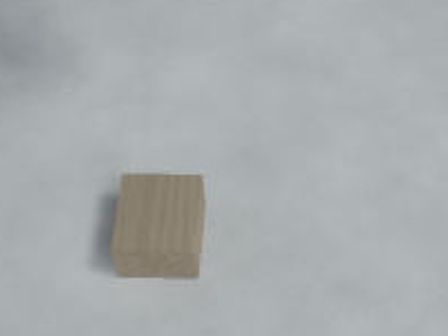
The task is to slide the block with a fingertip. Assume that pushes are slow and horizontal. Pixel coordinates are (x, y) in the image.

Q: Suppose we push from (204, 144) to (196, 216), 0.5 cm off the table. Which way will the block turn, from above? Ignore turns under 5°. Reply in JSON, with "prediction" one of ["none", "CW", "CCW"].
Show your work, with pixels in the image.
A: In the image, it goes mostly down.
The center of mass is at (160, 225). Projected to the push's height, it's at (161, 229).
The push's line passes right of the center of mass.
Pushing down, right of the center of mass, turns it clockwise.
Answer: {"prediction": "CW"}
